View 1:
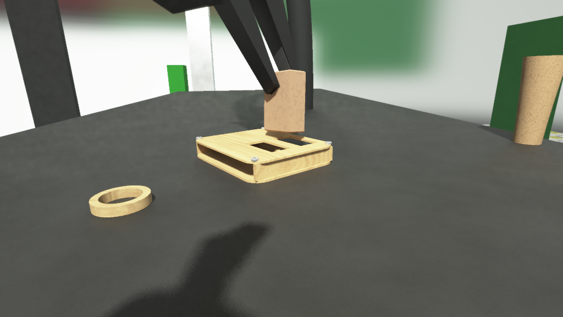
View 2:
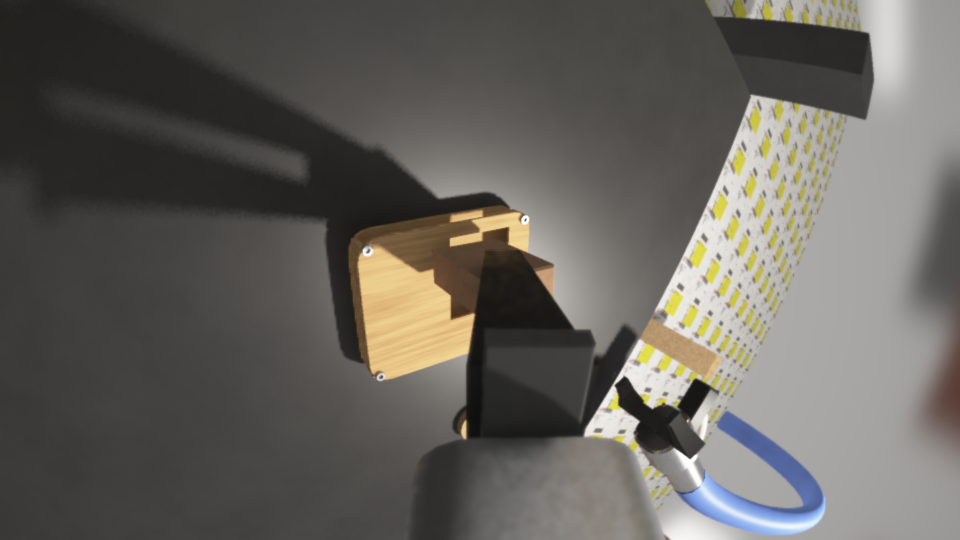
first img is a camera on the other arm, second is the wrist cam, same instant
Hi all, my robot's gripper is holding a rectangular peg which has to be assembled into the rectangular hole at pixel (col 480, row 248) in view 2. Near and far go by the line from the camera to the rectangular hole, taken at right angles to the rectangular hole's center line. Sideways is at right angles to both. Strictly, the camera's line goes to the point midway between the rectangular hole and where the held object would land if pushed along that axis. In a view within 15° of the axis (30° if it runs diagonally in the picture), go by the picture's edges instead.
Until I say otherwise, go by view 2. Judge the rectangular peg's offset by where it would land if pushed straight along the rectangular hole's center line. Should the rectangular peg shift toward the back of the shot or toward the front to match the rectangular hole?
Toward the back

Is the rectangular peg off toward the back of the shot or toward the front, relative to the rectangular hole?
Toward the front

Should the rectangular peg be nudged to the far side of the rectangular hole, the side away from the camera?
Yes

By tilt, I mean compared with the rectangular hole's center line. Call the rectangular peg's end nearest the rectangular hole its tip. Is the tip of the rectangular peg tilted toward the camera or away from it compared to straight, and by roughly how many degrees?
Away from the camera, 7°

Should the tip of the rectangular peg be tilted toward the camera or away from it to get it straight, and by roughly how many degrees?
Toward the camera, 7°

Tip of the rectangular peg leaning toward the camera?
No

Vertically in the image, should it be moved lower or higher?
Higher

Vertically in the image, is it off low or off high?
Low

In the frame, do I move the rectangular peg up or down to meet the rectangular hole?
up
